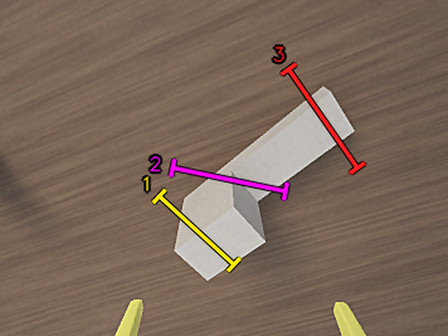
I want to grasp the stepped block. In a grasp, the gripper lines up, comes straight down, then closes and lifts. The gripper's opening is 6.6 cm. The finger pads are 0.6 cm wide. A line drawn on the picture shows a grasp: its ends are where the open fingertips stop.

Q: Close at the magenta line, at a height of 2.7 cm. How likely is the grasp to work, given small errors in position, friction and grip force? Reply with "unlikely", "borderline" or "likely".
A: unlikely
